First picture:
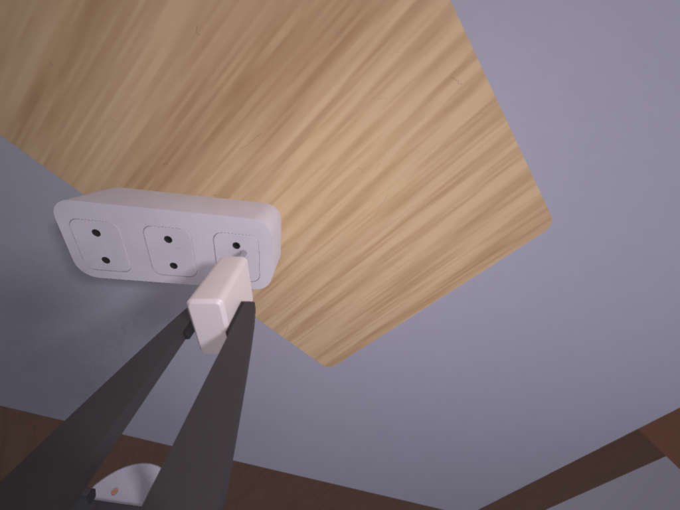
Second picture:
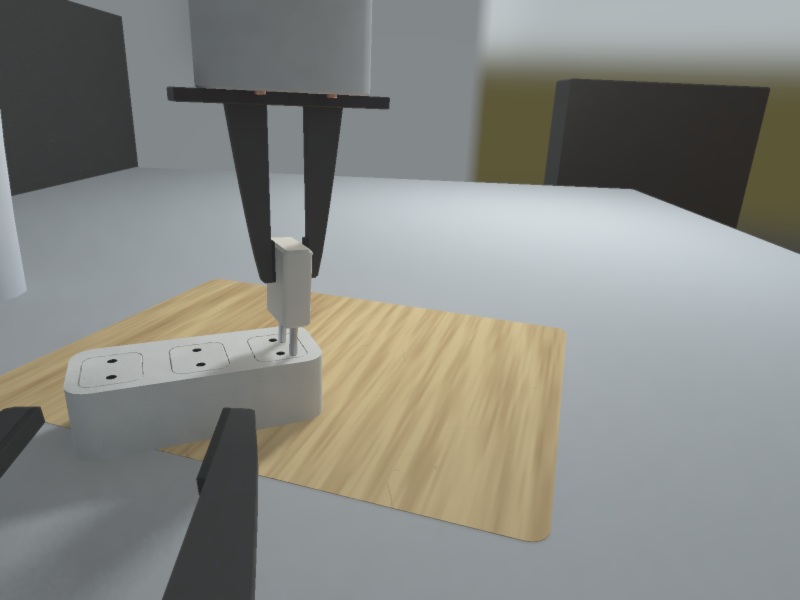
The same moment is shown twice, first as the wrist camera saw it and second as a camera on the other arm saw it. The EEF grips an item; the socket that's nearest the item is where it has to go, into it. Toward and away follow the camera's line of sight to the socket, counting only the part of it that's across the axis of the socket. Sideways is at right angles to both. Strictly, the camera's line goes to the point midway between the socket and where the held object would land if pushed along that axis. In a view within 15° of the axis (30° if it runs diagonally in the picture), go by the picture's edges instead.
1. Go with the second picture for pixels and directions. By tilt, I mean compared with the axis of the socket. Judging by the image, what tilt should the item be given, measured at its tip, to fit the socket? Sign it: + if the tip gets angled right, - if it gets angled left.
2.1°
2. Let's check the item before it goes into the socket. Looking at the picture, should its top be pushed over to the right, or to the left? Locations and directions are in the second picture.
Left
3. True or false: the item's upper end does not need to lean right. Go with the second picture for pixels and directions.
true
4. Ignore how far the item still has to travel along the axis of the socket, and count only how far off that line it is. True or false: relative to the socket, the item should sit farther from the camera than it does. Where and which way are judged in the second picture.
True
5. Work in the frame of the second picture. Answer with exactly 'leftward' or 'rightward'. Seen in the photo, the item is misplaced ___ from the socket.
rightward
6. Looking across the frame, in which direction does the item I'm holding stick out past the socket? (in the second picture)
To the right.
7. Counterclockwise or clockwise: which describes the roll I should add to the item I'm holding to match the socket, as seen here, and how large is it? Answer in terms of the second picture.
Clockwise, 4.6°.
